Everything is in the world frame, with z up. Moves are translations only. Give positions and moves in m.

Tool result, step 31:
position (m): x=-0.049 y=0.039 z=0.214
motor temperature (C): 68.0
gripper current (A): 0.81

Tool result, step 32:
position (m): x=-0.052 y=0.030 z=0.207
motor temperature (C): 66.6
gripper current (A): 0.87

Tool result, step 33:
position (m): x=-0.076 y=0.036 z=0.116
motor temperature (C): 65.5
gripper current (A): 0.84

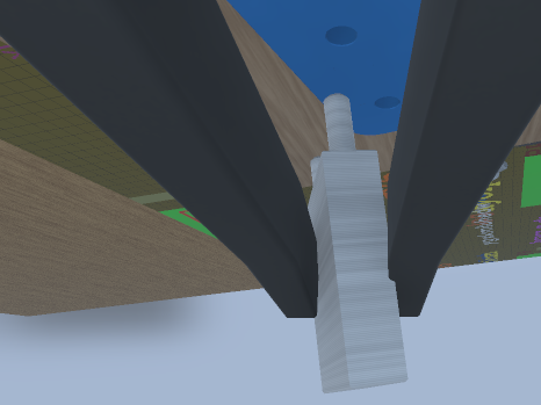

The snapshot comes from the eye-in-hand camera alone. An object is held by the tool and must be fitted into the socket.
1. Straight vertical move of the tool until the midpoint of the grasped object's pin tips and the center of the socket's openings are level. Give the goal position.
x=-0.076 y=0.036 z=0.107

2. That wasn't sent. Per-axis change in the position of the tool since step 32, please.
x=-0.024 y=0.006 z=-0.091

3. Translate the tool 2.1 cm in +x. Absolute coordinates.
x=-0.055 y=0.036 z=0.116
